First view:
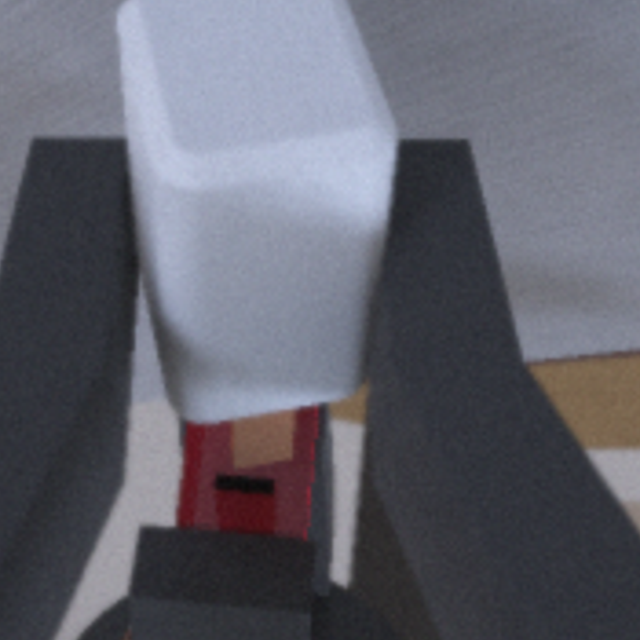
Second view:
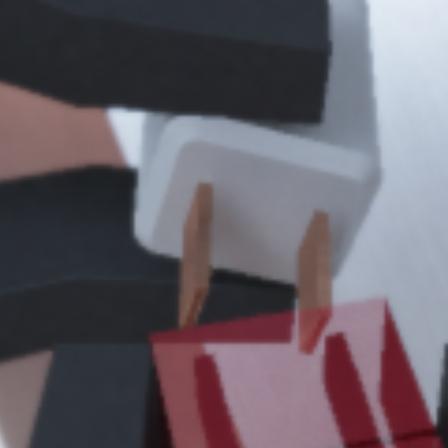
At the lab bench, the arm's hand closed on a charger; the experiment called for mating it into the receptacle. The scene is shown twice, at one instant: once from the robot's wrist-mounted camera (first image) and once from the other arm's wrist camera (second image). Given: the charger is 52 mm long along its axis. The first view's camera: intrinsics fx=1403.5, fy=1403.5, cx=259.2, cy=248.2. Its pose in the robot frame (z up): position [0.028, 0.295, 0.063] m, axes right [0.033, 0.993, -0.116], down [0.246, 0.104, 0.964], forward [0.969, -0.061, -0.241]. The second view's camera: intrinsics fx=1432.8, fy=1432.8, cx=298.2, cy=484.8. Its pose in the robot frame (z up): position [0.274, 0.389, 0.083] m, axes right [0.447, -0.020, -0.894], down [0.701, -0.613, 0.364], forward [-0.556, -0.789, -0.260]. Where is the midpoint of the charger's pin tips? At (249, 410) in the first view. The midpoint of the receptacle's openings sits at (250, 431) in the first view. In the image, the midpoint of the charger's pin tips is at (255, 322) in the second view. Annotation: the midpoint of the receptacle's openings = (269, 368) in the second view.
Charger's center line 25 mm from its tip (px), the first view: (250, 267)
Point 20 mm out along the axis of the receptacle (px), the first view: (246, 361)
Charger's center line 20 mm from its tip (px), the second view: (256, 191)
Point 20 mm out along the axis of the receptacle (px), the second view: (229, 233)
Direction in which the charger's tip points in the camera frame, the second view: [0.01, 0.78, -0.62]
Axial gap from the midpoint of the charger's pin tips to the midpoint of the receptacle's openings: 7 mm
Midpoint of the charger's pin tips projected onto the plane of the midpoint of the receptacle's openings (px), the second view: (269, 369)
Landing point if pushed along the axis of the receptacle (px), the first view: (250, 431)

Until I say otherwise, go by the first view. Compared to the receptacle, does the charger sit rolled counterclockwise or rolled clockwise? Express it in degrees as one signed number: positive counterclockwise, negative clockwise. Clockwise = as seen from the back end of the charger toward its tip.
18.1

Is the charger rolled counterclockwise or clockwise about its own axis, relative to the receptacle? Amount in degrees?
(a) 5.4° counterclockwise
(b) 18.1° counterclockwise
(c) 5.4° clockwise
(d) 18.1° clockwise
b

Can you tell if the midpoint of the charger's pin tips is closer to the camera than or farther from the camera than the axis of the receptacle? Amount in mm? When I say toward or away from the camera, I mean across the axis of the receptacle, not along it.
0 mm

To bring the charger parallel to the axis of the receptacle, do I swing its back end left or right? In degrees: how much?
2.0° left

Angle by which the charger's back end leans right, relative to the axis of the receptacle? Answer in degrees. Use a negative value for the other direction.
2.0

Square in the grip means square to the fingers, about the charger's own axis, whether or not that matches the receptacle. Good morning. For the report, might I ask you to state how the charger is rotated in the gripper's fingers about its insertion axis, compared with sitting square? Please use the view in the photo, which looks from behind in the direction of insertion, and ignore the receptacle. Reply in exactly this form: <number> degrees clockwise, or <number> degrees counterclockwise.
12.4 degrees counterclockwise

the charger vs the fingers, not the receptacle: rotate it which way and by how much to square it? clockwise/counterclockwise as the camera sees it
clockwise, 12.4°

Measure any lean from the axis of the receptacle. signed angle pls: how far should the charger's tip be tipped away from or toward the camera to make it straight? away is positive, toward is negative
+11.8°

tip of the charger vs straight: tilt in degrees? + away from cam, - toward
-11.8°
